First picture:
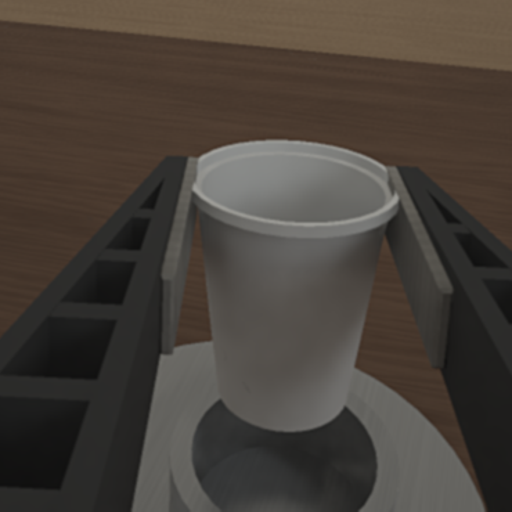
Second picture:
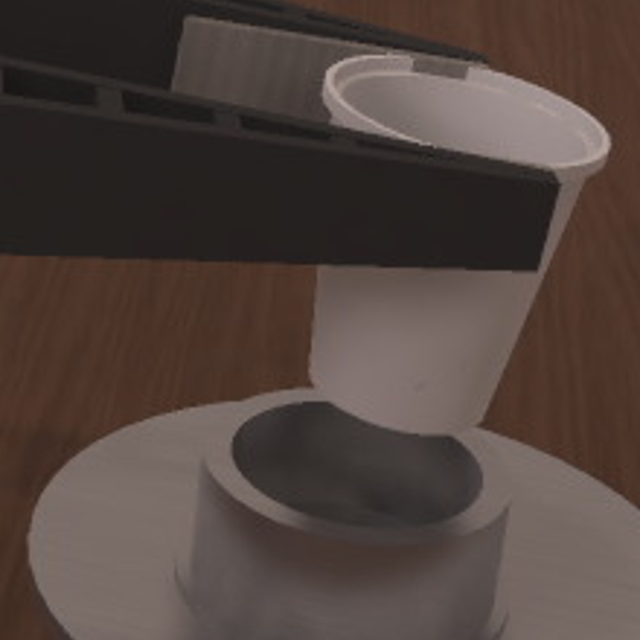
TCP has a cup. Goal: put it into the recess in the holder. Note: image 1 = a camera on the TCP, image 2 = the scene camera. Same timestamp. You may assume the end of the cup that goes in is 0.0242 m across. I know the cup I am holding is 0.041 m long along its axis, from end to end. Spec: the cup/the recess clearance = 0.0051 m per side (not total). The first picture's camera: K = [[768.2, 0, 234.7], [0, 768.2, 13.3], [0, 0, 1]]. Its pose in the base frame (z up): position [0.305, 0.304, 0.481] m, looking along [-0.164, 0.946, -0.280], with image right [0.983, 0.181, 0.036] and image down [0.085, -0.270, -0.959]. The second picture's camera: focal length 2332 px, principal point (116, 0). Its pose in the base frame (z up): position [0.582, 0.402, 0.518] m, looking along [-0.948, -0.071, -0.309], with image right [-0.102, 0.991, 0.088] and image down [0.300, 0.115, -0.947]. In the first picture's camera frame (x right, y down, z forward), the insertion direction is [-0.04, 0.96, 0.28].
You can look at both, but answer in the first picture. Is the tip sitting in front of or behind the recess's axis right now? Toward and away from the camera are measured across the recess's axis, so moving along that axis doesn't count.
Behind
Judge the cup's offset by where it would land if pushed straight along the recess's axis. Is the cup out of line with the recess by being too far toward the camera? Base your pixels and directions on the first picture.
No
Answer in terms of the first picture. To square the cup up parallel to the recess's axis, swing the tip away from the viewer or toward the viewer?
Away
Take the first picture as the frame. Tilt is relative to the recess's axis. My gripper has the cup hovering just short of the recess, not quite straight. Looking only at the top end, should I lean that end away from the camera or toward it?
Toward the camera.
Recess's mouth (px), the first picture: (283, 450)
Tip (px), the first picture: (282, 385)
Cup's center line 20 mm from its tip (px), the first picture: (287, 287)
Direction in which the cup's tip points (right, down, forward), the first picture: [-0.04, 0.98, 0.19]
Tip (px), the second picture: (396, 389)
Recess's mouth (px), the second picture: (356, 461)
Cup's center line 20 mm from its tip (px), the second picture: (430, 255)
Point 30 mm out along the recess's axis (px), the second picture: (383, 259)
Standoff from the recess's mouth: 10.8 mm
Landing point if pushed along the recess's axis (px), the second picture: (387, 460)
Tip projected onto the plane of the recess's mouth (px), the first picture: (279, 431)
